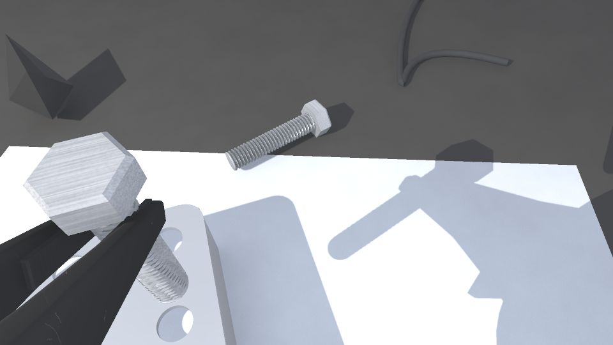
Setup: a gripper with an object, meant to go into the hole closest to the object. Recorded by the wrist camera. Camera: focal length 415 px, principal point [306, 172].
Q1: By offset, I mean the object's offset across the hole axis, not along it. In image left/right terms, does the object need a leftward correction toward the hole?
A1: Yes
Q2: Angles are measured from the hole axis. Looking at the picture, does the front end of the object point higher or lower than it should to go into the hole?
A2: higher
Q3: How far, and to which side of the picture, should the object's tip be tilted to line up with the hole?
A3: 2° to the right
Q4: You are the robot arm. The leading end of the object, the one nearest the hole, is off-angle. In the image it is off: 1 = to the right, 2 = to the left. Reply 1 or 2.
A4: 2
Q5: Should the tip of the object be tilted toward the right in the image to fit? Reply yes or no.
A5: yes
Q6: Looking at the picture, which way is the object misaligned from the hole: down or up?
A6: Up
